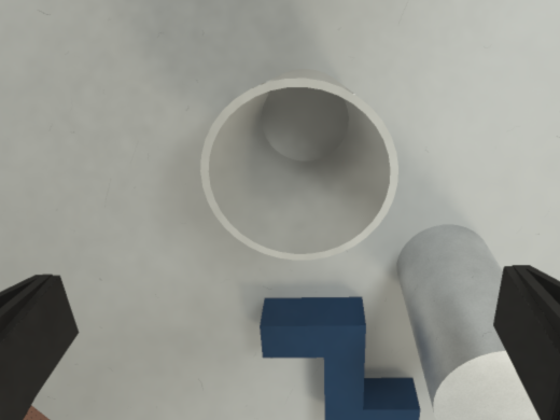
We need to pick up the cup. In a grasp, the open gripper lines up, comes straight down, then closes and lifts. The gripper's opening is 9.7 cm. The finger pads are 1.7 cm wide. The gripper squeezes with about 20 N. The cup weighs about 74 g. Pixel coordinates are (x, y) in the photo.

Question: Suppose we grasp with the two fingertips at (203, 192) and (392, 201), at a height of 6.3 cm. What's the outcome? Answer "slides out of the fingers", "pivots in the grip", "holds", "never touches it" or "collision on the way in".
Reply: holds
